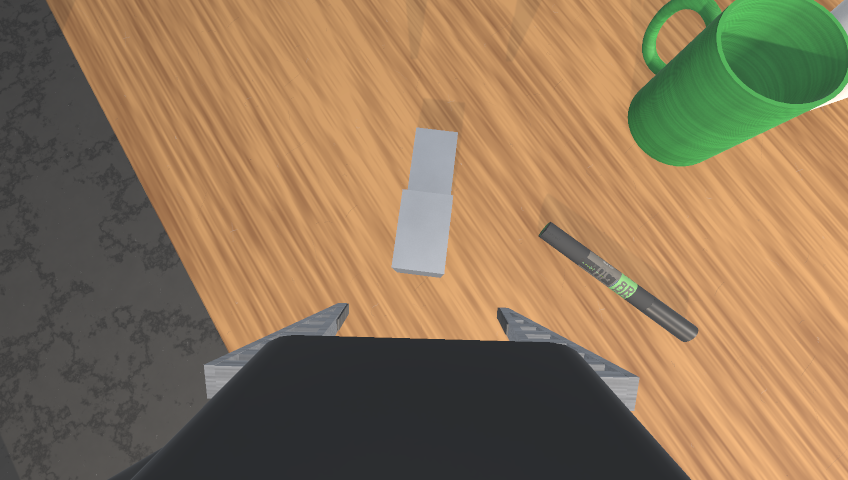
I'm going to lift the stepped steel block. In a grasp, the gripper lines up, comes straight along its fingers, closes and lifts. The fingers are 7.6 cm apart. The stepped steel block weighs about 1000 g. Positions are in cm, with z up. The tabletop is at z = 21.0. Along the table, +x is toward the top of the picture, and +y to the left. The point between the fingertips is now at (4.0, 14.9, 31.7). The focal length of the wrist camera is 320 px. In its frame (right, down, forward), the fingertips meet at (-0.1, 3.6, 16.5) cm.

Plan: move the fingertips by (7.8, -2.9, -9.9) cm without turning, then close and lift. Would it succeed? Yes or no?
No

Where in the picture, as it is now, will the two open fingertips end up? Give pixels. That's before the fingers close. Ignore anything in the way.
(412, 210) and (500, 213)

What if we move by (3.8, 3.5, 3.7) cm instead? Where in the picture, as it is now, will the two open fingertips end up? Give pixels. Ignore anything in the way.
(249, 220) and (430, 225)

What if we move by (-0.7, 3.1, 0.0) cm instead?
(287, 323) and (436, 327)

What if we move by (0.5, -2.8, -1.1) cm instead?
(405, 298) and (543, 302)

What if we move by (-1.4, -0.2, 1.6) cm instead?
(343, 342) and (510, 347)

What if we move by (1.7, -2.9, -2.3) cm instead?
(408, 277) and (536, 281)

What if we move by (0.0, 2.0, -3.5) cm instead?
(330, 306) and (452, 309)

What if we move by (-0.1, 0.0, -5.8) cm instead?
(368, 307) and (478, 310)

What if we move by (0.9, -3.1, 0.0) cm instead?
(409, 291) and (556, 295)
